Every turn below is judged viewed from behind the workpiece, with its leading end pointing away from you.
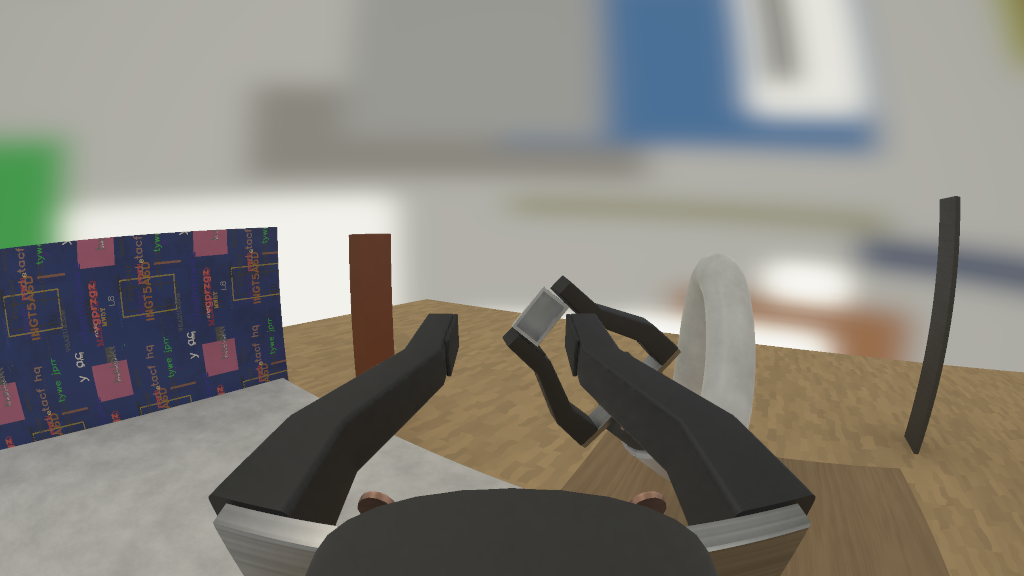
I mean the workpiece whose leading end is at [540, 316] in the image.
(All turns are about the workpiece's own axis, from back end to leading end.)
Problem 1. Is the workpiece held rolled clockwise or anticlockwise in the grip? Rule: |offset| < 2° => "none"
clockwise
